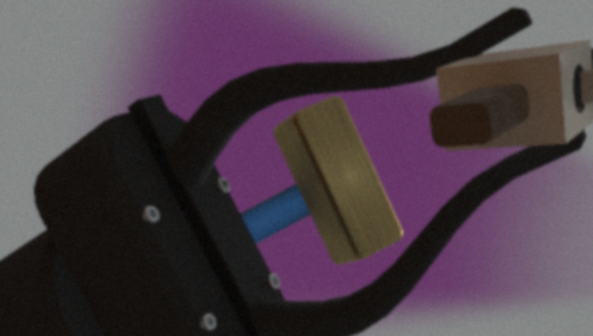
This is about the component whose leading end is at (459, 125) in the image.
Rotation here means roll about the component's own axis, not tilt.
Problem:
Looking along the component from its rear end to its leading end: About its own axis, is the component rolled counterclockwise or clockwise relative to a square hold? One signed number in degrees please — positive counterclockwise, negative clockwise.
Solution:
+21
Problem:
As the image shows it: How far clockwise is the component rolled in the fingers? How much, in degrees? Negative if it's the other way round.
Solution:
+21
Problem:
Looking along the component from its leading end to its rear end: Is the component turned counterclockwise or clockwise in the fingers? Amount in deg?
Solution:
21 deg clockwise
